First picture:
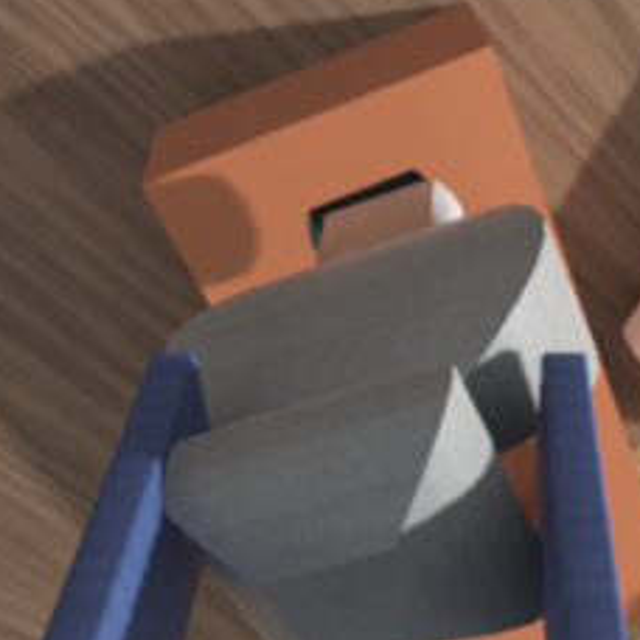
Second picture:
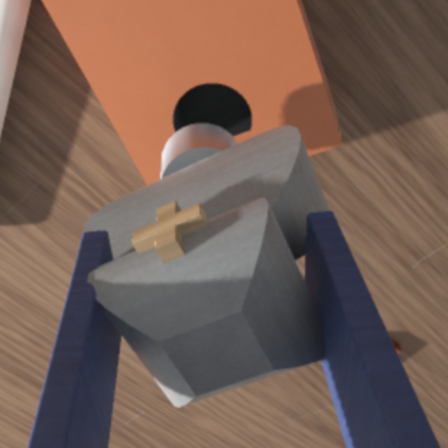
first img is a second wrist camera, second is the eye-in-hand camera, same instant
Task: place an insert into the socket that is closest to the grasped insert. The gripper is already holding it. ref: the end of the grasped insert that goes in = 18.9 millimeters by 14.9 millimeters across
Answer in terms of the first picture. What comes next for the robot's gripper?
Tilt the insert's tail end 8 deg right and 4 deg toward the camera, pivoting on its leading end. Shift the insert 2.5 mm left and 4.2 mm away from the camera. Then slide it straight in.
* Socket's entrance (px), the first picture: (376, 223)
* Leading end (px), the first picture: (395, 228)
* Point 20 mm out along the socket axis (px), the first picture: (385, 289)
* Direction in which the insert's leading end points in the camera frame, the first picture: [0.00, -0.61, 0.79]
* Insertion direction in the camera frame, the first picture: [-0.13, -0.54, 0.83]
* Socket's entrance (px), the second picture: (212, 121)
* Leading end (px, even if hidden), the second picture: (201, 159)
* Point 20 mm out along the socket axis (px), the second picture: (205, 162)
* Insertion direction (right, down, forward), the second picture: [0.14, -0.64, 0.76]
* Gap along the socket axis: 11.1 mm
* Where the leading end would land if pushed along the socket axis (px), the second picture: (205, 137)
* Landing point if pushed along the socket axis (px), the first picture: (389, 194)
